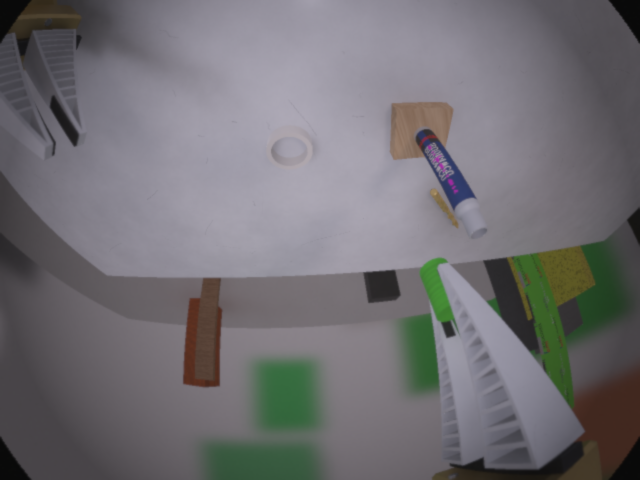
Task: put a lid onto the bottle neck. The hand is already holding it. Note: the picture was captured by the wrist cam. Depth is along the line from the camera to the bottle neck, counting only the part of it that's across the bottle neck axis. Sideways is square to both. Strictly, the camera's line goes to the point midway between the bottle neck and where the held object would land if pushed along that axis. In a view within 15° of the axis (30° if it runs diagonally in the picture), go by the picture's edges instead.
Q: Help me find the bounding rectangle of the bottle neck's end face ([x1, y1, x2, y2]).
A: [469, 226, 488, 239]
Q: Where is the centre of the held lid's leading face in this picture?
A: [433, 268]
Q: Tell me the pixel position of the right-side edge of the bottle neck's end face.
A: [488, 229]
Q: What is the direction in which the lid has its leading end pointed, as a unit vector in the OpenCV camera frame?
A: [-0.04, -0.65, 0.76]
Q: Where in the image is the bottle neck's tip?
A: [479, 233]
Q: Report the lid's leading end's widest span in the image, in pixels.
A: 31 px
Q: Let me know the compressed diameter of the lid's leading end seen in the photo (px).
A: 18 px
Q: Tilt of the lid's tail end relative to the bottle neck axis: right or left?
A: Right
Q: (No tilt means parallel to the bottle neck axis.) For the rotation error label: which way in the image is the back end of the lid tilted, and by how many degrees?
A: Right, 9°
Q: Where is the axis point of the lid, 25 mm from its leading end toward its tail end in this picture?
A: [448, 302]
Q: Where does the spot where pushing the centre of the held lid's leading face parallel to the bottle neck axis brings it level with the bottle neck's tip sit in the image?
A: [429, 255]
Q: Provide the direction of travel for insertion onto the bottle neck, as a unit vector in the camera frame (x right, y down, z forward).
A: [-0.07, -0.84, 0.53]
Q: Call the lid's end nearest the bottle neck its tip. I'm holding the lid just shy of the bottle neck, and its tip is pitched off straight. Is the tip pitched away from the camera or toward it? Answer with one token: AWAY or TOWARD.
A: AWAY
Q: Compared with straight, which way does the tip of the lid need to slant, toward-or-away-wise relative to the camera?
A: Toward the camera
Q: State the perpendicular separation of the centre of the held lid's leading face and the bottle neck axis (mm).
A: 33.8 mm
